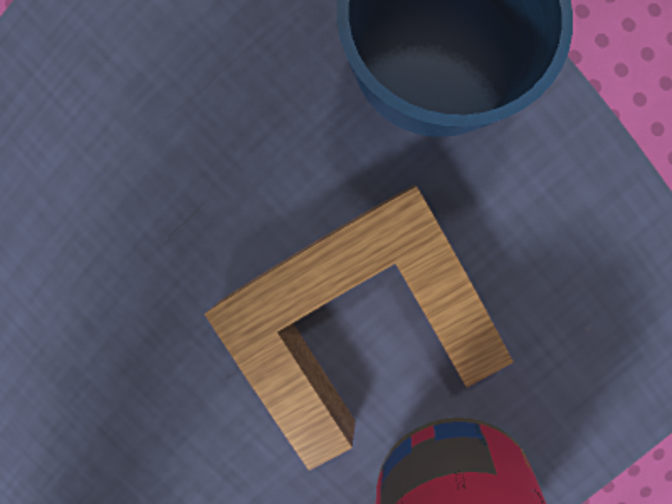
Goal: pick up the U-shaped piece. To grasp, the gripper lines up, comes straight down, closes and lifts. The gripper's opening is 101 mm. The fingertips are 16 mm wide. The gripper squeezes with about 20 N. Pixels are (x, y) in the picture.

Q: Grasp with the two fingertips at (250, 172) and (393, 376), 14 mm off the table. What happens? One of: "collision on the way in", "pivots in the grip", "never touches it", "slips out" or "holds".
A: holds
